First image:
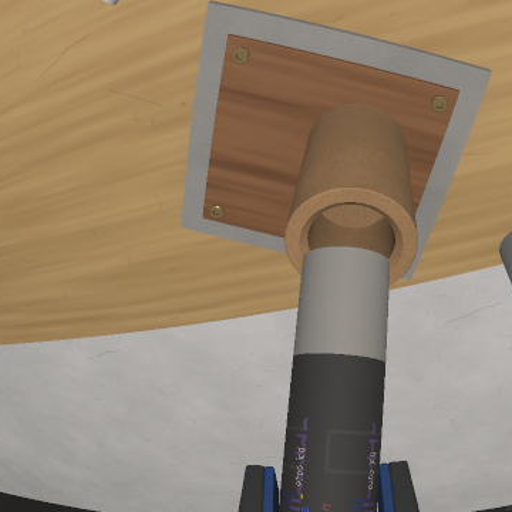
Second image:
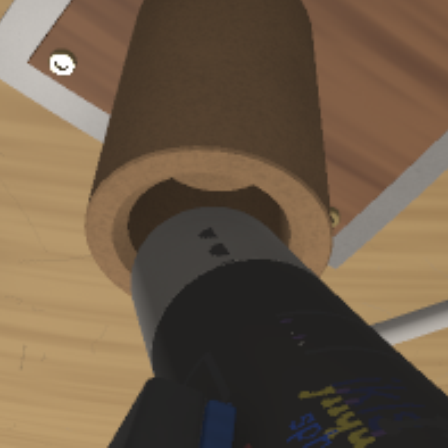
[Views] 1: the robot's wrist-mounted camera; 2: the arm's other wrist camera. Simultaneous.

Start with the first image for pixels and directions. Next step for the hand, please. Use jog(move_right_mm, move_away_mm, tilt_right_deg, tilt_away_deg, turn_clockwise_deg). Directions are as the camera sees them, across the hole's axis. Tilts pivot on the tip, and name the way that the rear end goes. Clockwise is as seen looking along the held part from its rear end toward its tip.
jog(0.9, 0.4, 0, -32, 0)
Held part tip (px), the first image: [346, 260]
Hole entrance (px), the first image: [351, 245]
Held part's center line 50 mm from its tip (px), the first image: [330, 471]
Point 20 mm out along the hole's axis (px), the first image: [347, 299]
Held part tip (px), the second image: [211, 282]
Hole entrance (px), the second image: [208, 243]
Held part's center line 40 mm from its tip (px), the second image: [294, 417]
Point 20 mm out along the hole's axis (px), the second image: [201, 359]
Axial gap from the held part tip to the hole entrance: 6.5 mm
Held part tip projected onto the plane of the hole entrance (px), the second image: [213, 247]
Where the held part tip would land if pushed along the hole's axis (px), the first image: [347, 244]
